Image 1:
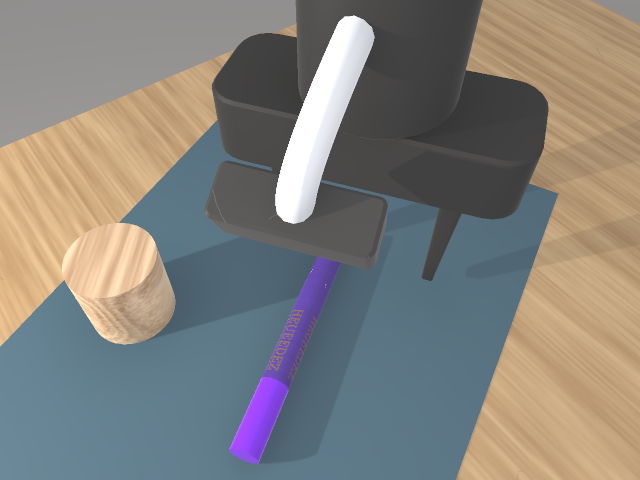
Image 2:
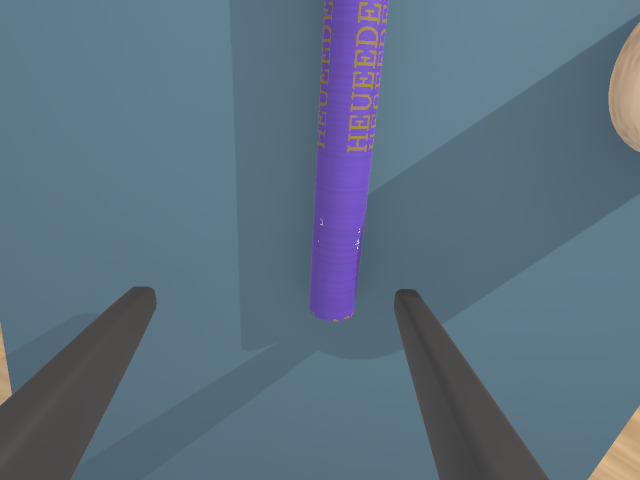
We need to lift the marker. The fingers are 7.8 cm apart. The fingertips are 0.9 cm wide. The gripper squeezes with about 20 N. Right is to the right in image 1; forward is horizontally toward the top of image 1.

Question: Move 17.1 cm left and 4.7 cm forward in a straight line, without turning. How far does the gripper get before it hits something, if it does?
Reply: About 5.2 cm
